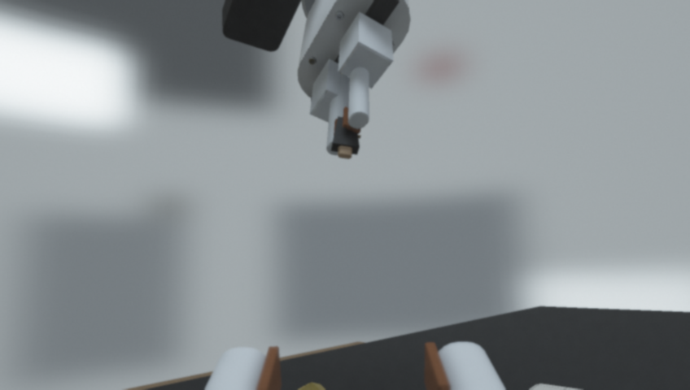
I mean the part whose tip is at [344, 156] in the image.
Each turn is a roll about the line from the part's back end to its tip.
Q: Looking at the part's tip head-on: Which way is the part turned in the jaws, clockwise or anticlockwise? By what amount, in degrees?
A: 20° anticlockwise
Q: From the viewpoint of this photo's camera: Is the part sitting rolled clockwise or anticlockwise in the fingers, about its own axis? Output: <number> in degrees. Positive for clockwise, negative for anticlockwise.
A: -20
